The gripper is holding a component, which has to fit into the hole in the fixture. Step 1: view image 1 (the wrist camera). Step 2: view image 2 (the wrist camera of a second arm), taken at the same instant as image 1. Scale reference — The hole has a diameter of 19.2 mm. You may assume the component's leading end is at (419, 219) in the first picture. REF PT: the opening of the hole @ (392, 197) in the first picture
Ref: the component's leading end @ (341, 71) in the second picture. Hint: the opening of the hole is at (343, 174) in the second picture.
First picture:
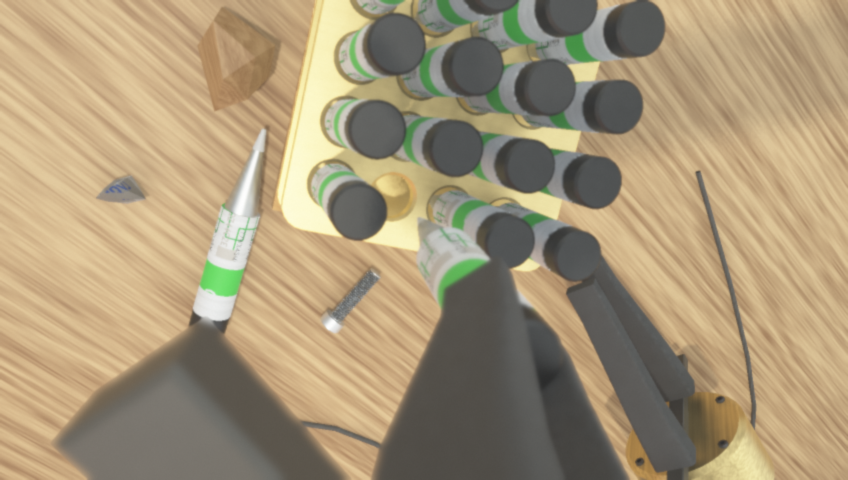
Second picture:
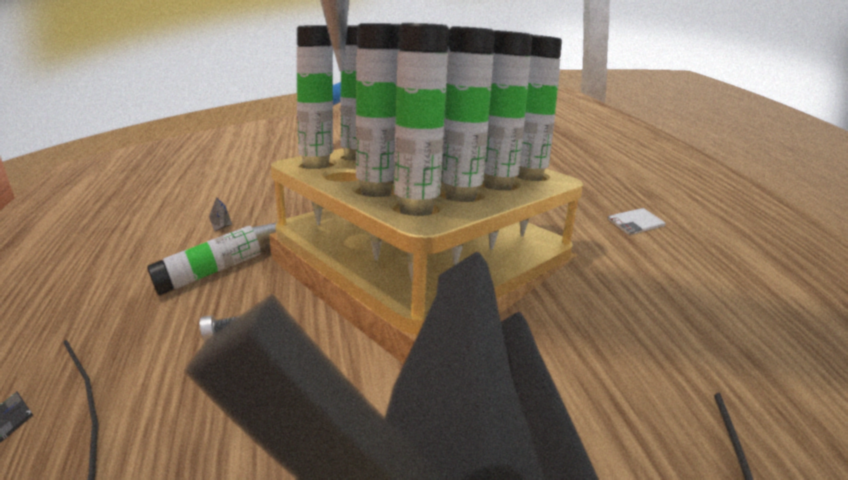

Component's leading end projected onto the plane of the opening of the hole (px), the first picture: (390, 198)
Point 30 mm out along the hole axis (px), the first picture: (408, 208)
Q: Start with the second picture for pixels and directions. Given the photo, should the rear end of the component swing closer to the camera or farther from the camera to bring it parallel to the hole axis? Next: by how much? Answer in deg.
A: 2° farther
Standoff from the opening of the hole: 50.8 mm
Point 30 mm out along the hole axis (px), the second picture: (343, 114)
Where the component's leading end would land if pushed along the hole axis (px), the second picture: (341, 174)
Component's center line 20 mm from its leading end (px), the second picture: (337, 28)
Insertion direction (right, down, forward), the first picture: [-0.25, -0.21, 0.95]
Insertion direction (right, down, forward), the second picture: [-0.04, 0.91, 0.42]
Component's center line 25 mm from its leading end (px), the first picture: (434, 240)
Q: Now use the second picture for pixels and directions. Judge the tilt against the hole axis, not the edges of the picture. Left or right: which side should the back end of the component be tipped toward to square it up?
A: Right
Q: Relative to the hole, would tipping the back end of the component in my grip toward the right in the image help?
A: Yes
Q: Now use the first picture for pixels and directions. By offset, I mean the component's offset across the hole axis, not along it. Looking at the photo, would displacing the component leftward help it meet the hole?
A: No
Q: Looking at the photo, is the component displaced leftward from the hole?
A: Yes
